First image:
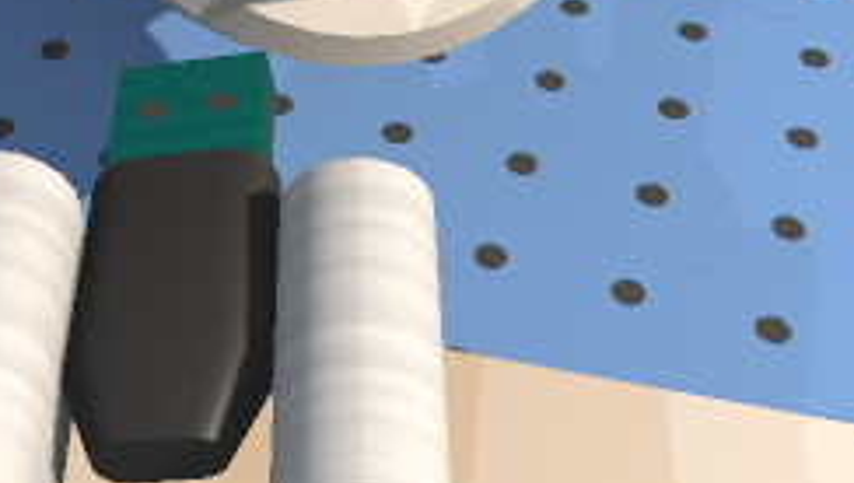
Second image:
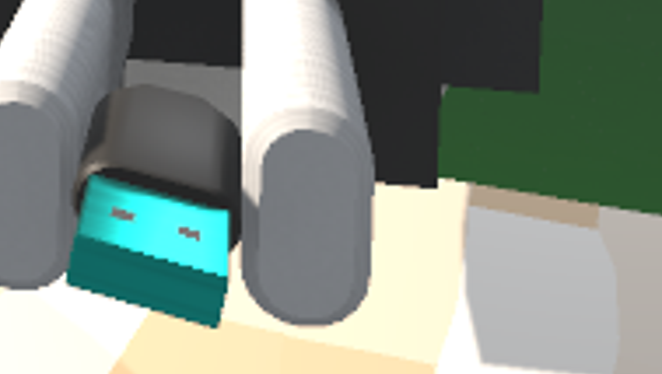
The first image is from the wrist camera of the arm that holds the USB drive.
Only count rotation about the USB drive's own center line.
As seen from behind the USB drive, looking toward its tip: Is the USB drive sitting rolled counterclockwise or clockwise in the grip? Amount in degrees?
10 degrees counterclockwise
